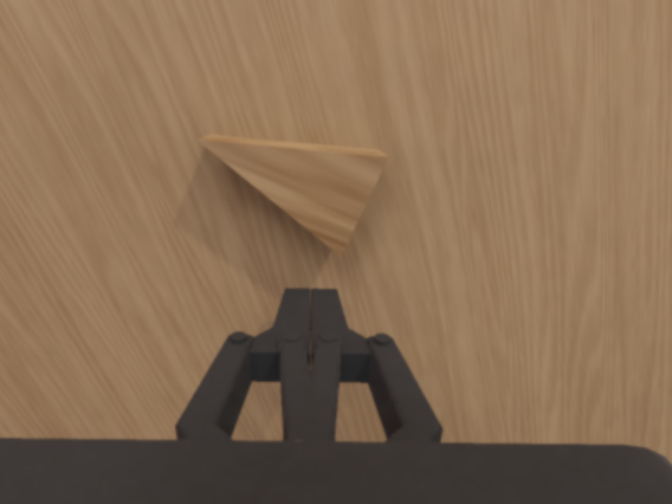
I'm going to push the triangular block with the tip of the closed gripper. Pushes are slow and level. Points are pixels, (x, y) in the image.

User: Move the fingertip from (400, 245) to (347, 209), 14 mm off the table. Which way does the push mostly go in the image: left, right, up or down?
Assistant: left

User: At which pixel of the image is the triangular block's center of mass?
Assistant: (310, 181)

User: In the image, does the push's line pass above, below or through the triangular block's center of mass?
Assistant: Through it

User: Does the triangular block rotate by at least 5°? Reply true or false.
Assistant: false
